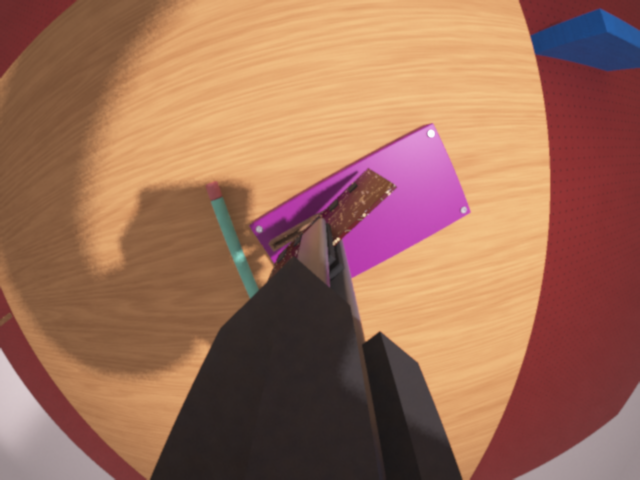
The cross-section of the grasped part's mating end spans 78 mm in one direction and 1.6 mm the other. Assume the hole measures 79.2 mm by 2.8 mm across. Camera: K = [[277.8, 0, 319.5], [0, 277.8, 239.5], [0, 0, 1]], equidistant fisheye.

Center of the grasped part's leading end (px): [321, 213]
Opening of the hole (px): [325, 216]
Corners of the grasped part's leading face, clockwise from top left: [280, 253], [365, 169], [367, 171], [281, 254]
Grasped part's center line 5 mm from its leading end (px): [321, 215]

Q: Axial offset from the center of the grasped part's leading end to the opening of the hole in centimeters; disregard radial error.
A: Can't tell exactly from nearly end-on: about 0 to 1.2 cm. A side view would settle it.
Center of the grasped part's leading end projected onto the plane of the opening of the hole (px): [322, 211]

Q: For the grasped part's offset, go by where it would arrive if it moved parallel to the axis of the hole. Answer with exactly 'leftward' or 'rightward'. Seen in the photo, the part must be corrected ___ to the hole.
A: rightward

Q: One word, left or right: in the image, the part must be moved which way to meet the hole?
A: right

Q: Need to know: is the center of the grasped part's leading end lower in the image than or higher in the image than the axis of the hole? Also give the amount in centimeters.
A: 0.4 cm higher

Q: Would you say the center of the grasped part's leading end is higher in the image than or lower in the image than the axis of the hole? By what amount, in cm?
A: 0.4 cm higher

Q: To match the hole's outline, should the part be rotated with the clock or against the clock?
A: with

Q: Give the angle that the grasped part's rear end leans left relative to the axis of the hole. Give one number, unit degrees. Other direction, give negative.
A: 1.0

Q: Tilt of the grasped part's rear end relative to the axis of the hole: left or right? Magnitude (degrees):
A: 1.0° left
